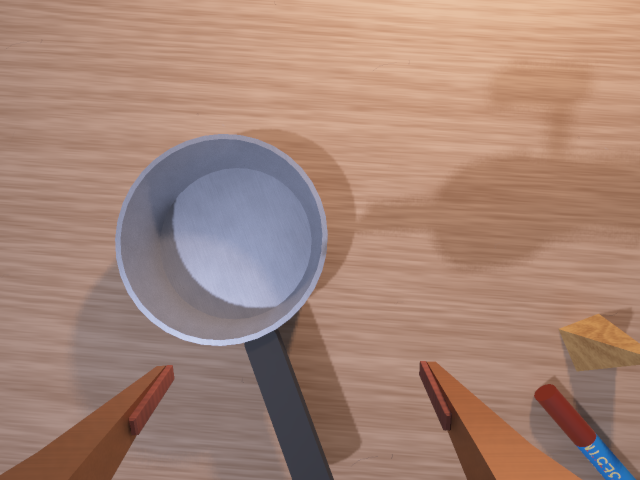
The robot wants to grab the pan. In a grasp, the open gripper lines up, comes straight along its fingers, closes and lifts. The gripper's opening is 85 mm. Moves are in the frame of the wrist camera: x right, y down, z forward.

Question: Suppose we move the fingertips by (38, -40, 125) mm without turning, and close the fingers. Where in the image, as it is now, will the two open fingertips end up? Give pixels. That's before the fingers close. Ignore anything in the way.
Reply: (302, 247) and (422, 245)

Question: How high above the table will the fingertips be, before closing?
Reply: 23 mm

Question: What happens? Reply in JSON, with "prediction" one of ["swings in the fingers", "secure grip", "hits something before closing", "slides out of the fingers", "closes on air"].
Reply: {"prediction": "swings in the fingers"}
